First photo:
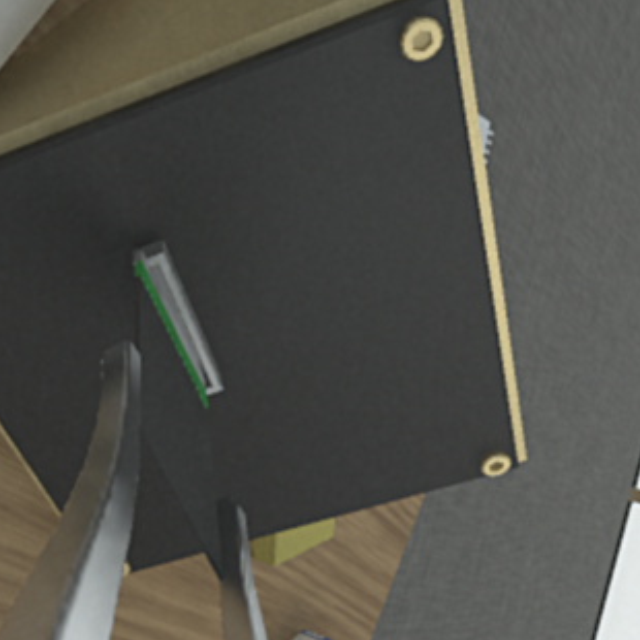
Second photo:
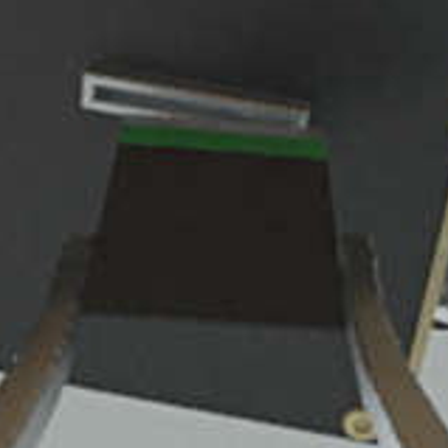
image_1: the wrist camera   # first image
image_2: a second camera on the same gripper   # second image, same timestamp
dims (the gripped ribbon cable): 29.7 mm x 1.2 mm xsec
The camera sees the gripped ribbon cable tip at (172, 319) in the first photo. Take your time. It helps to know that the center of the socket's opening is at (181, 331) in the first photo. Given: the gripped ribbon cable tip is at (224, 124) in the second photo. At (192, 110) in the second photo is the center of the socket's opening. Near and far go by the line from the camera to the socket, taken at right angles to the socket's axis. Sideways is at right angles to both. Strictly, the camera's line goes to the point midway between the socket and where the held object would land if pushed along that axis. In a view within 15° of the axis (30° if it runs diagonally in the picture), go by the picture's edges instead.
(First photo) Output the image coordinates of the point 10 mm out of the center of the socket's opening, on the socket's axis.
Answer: (184, 363)
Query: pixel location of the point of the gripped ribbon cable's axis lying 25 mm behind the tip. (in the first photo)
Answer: (175, 391)
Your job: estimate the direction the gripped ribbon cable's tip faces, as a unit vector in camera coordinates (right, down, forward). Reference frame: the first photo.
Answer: [-0.01, -0.57, 0.82]
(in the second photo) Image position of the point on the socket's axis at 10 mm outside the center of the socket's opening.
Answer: (181, 135)
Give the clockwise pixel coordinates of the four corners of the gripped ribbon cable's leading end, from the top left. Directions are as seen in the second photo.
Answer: (125, 112), (323, 128), (322, 135), (125, 119)
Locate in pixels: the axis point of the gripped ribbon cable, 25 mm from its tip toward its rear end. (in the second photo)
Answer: (220, 200)
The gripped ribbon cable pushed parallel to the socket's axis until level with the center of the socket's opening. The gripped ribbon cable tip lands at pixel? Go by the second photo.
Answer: (227, 116)
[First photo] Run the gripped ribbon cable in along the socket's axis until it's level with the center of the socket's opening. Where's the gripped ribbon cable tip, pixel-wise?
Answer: (171, 310)
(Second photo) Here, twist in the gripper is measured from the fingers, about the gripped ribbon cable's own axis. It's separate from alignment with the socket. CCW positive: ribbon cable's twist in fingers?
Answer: -5.2°
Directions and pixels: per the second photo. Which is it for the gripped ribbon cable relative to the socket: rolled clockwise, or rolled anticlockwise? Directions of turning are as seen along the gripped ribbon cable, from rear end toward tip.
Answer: Anticlockwise
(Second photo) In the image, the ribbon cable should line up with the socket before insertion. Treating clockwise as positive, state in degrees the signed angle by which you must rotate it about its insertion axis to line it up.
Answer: +3.0°
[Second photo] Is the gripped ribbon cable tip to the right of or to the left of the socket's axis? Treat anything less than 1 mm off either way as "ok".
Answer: Right
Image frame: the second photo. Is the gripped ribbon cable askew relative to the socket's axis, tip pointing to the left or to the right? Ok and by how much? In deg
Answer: Left, 7.3°
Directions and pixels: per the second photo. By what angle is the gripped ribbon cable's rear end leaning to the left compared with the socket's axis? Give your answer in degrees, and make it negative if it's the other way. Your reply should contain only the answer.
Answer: -7.3
